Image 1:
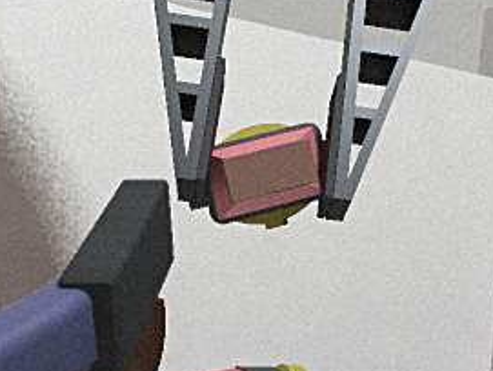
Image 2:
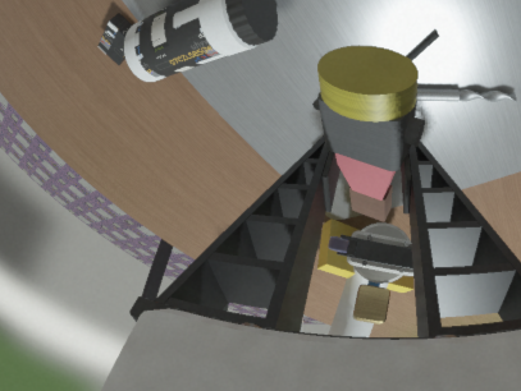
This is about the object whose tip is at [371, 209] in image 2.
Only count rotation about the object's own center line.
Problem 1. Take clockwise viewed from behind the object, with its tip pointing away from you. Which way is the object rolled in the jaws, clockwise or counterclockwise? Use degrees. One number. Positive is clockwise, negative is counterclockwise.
22
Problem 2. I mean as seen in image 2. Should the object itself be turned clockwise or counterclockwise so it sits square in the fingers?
Counterclockwise
